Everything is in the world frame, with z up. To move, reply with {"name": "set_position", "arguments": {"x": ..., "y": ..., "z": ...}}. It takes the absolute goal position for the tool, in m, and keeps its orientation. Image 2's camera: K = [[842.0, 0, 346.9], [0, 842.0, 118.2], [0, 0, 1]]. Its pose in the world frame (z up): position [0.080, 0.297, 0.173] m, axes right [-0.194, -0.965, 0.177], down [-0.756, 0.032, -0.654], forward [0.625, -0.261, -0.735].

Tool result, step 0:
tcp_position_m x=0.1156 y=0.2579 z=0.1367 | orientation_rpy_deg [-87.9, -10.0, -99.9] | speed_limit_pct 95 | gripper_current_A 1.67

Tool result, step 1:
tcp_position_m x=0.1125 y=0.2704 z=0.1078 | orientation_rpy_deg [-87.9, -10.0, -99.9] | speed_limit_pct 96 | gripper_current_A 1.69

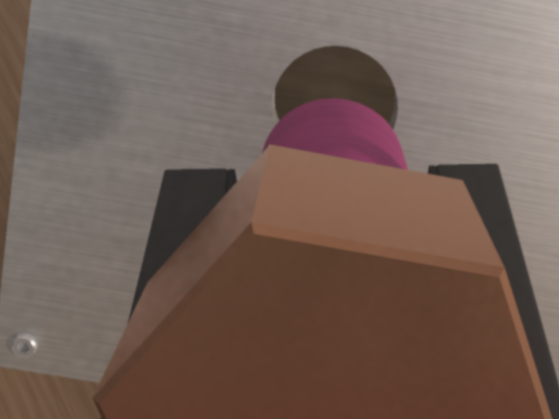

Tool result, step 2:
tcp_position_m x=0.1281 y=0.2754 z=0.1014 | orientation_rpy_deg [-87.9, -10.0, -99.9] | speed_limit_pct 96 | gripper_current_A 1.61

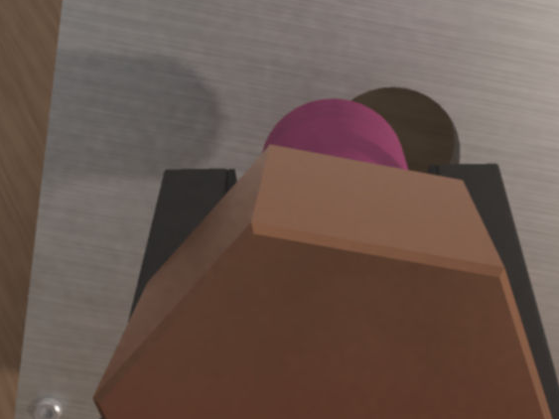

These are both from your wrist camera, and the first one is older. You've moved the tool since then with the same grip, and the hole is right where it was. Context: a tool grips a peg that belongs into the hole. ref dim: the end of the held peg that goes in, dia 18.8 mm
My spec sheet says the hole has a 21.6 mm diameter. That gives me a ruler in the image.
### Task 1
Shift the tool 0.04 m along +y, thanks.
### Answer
{"name": "set_position", "arguments": {"x": 0.1281, "y": 0.3154, "z": 0.1014}}
